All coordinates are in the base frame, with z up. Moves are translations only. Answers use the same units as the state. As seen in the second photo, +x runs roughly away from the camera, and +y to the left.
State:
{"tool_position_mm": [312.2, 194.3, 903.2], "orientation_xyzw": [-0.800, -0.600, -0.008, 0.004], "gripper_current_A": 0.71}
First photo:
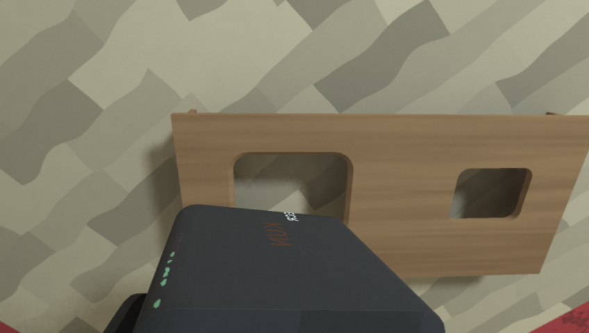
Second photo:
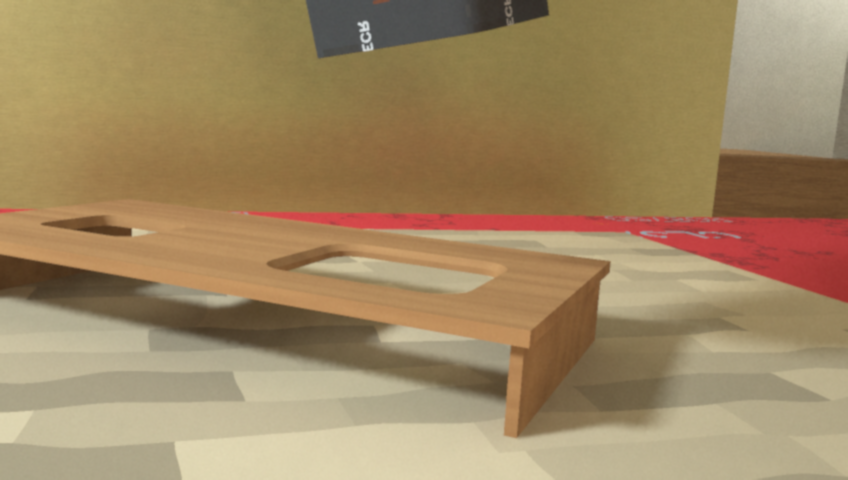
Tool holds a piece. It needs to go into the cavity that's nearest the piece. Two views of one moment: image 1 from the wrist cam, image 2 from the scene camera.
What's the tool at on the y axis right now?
194.3
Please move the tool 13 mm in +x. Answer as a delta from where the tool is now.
[13.0, 0.0, 0.0]
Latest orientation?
[-0.800, -0.600, -0.008, 0.004]
